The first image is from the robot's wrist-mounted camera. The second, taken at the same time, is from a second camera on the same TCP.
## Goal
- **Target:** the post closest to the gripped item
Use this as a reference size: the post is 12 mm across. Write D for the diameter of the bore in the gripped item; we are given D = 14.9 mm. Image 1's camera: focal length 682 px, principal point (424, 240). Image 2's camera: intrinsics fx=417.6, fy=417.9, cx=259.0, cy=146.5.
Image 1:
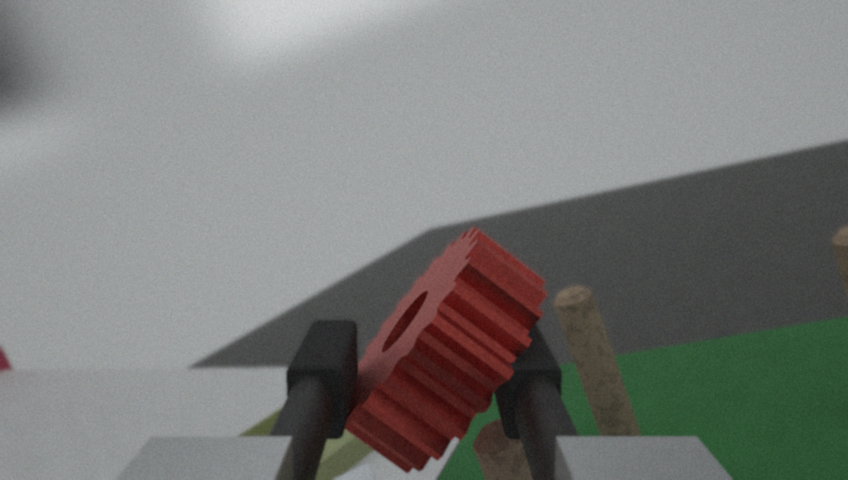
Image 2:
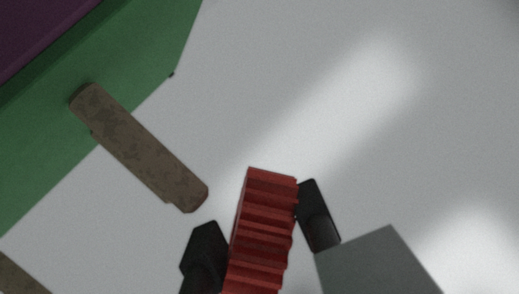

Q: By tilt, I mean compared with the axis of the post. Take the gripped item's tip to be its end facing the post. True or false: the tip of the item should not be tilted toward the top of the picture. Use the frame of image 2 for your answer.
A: False
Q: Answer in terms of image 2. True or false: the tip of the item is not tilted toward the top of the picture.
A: True
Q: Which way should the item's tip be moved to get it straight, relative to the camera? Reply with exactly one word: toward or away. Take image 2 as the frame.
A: toward
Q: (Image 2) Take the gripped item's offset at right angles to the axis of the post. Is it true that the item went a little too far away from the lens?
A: No
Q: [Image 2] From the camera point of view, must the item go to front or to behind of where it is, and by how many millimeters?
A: To behind, 2 mm
